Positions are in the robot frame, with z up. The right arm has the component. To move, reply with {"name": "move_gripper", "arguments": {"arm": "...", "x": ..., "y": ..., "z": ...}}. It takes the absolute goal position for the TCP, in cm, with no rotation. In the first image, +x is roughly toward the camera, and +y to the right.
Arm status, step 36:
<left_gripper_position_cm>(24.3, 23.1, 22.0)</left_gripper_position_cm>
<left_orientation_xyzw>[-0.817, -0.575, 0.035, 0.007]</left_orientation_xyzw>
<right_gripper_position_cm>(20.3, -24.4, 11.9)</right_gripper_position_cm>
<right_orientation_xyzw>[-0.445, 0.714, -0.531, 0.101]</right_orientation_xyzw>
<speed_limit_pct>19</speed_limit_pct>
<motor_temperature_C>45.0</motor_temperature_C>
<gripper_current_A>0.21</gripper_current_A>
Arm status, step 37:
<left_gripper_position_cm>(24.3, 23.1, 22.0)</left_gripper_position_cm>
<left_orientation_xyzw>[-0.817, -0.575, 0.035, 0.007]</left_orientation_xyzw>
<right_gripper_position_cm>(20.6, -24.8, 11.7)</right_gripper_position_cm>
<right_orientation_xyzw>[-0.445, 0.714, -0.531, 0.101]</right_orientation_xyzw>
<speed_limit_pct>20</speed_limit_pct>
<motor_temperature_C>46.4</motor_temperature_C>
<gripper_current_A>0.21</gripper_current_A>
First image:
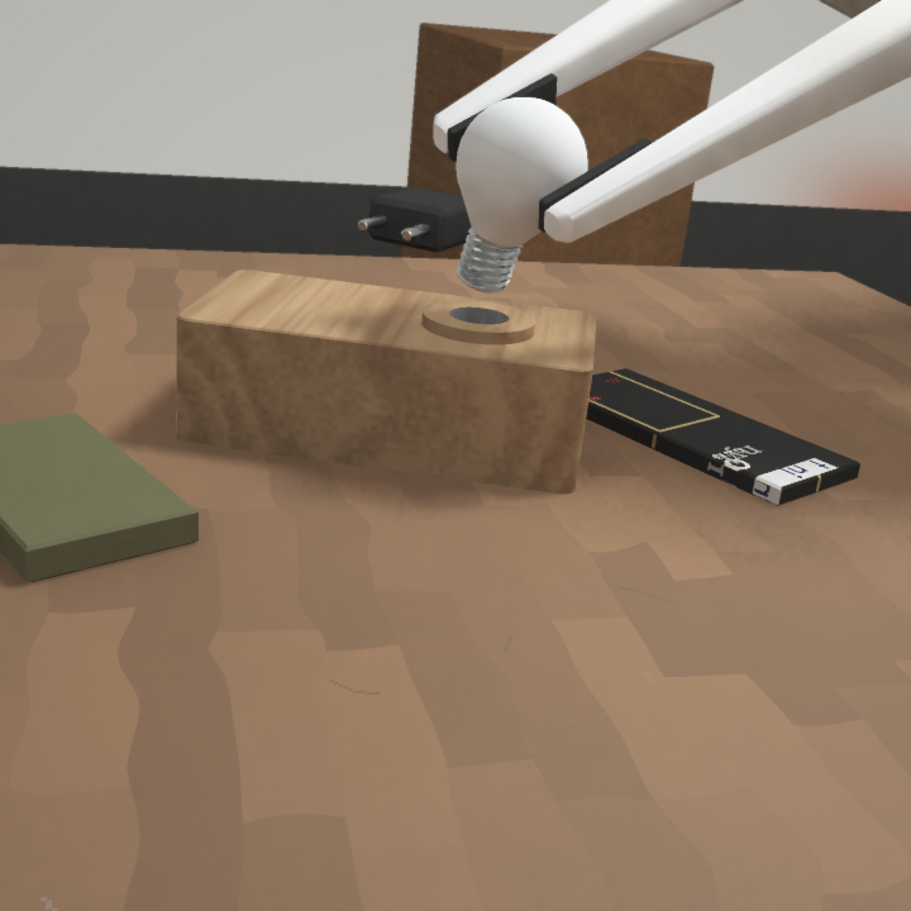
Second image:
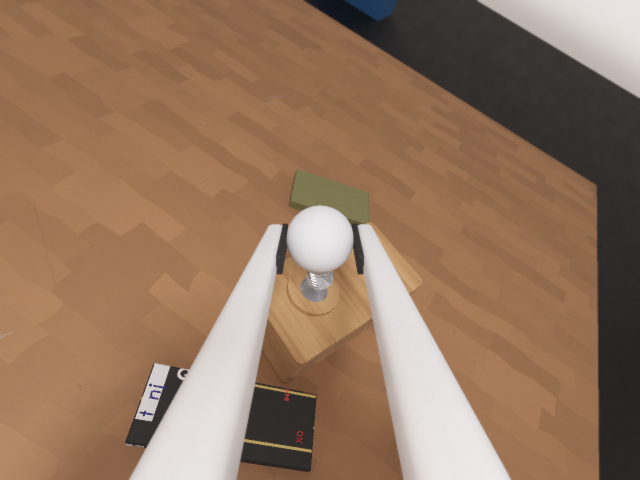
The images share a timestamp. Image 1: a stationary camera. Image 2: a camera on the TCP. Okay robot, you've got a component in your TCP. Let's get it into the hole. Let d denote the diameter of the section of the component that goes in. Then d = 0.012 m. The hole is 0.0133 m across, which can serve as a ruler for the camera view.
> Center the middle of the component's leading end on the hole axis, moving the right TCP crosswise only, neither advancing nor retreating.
{"name": "move_gripper", "arguments": {"arm": "right", "x": 20.6, "y": -24.8, "z": 11.7}}

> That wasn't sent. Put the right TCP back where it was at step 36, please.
{"name": "move_gripper", "arguments": {"arm": "right", "x": 20.3, "y": -24.4, "z": 11.9}}

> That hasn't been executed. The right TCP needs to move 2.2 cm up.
{"name": "move_gripper", "arguments": {"arm": "right", "x": 20.6, "y": -24.8, "z": 13.9}}
